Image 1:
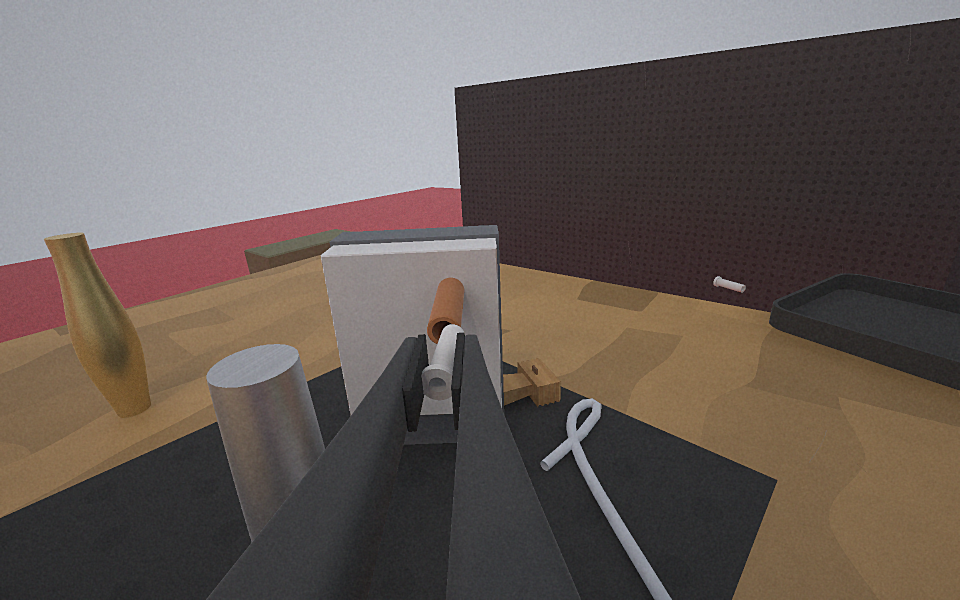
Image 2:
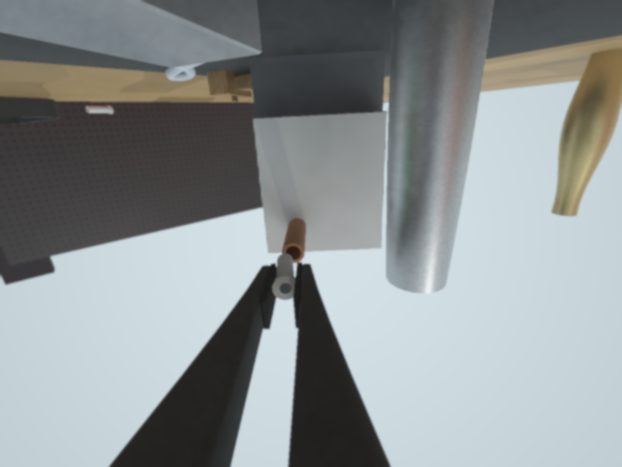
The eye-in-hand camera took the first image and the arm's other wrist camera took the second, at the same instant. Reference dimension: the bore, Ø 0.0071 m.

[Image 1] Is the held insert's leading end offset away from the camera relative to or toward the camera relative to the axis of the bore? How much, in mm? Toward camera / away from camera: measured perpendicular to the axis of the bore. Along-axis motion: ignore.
toward, 1.9 mm
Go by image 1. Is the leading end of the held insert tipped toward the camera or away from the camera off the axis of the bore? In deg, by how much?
toward, 4°
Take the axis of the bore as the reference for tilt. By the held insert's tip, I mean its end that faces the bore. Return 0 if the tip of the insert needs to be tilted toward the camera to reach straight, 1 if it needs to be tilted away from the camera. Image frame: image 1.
1
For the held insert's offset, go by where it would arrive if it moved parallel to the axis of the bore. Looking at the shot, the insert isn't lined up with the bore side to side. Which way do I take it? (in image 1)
Left
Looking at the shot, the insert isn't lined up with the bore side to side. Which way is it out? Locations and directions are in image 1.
Right
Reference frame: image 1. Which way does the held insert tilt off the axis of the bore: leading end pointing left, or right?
right
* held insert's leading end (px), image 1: (453, 334)
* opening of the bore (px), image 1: (443, 331)
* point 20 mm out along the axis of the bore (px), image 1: (437, 365)
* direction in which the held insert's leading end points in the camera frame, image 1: [0.10, -0.40, 0.91]
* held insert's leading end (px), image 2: (284, 260)
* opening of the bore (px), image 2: (293, 253)
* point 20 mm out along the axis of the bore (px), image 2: (289, 275)
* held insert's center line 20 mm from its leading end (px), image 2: (285, 282)
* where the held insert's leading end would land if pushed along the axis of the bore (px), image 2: (285, 255)
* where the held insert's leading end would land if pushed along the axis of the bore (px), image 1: (454, 327)
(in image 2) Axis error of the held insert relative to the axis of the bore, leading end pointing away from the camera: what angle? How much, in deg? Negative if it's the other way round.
4
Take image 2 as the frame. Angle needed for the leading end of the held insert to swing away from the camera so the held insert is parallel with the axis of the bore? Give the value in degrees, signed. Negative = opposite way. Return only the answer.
-4
